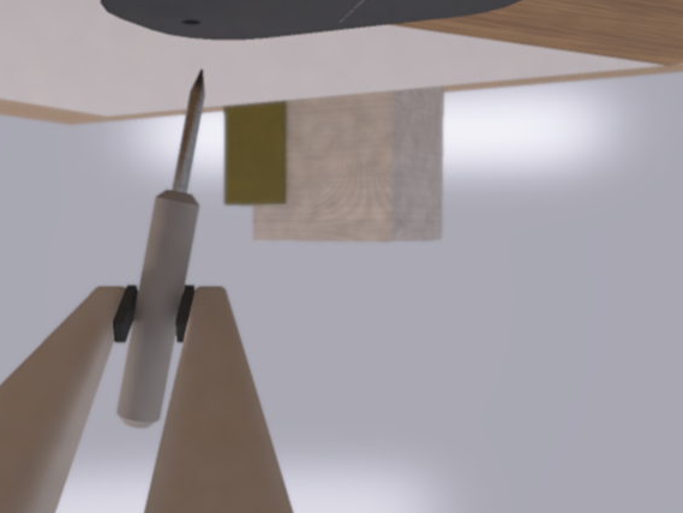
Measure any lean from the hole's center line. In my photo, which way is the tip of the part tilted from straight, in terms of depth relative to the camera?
Toward the camera

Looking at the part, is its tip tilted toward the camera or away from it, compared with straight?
toward

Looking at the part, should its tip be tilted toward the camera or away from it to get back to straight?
away

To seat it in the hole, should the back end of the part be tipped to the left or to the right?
right

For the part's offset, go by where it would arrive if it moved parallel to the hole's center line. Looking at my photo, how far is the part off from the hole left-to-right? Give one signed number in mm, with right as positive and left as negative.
+2.1 mm

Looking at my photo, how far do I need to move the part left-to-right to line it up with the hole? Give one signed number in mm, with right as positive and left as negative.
-2.1 mm

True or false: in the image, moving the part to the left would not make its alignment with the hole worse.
True
